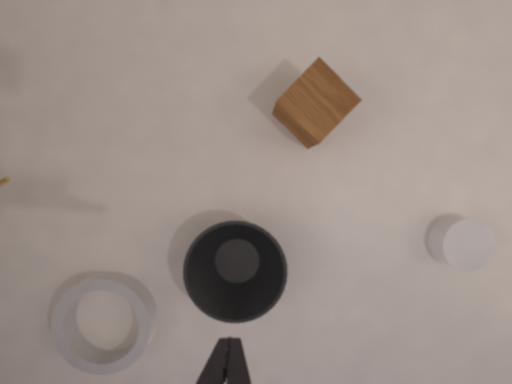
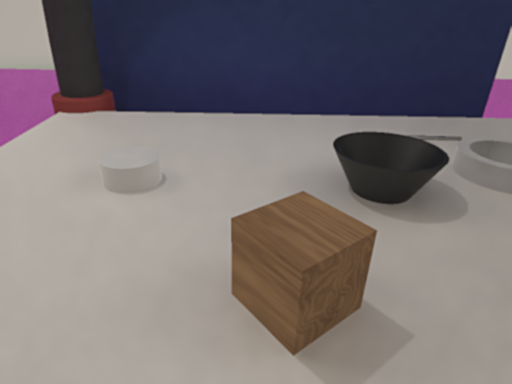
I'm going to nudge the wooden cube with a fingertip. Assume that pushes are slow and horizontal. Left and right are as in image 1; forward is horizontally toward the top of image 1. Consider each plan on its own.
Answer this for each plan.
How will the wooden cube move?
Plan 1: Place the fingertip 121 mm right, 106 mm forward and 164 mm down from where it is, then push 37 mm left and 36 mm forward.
It slides, and turns counterclockwise by about 30° (seen from above).
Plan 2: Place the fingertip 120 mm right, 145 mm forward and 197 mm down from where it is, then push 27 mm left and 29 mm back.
It slides, and turns clockwise by about 30° (seen from above).
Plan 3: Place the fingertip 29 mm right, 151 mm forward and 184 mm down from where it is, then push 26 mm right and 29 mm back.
It slides, and turns counterclockwise by about 25° (seen from above).
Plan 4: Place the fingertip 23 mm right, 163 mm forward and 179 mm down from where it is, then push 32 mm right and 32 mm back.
It slides, and turns counterclockwise by about 10° (seen from above).
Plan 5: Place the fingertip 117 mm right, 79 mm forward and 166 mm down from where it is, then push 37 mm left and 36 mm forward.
It slides along with almost no turn.
